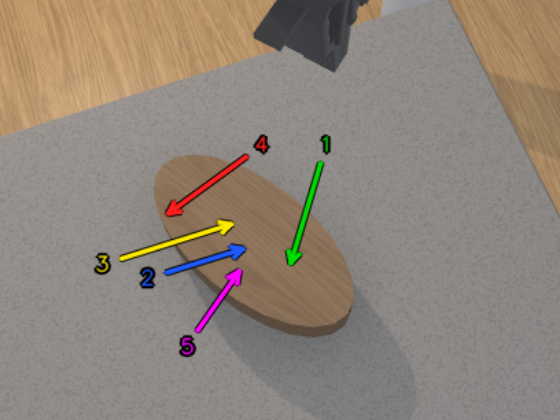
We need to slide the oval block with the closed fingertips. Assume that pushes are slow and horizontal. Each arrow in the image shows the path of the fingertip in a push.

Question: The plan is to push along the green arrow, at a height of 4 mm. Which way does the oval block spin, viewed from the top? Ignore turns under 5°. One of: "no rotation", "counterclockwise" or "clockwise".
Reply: clockwise
